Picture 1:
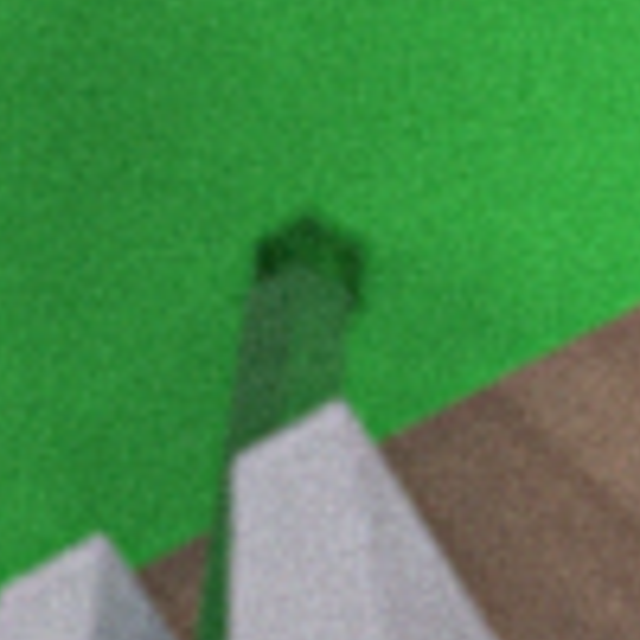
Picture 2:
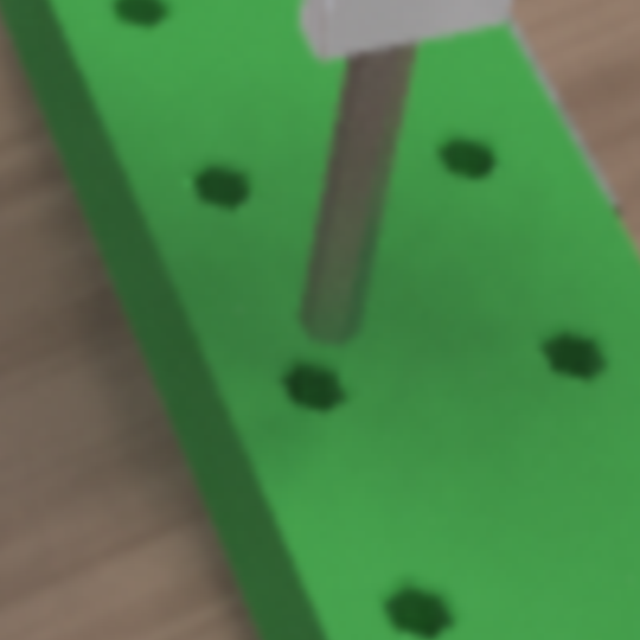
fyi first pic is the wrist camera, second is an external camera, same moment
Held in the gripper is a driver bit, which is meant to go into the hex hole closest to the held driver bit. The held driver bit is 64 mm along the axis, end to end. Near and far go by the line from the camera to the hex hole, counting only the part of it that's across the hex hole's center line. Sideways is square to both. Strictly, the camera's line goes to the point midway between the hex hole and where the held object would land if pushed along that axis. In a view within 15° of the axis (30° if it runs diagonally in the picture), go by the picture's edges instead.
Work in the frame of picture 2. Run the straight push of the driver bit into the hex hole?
Yes. It's lined up and straight, so slide it straight in.
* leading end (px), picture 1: (298, 317)
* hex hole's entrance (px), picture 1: (305, 279)
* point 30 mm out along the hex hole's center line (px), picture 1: (278, 424)
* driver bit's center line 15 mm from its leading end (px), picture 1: (290, 400)
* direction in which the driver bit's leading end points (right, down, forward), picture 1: [0.03, -0.38, 0.93]
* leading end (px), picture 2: (328, 327)
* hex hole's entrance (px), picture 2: (315, 383)
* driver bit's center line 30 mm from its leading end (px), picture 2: (367, 123)
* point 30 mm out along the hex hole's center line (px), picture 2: (364, 183)
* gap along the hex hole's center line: 8.6 mm
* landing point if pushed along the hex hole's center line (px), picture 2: (314, 382)
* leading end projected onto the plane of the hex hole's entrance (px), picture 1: (305, 280)
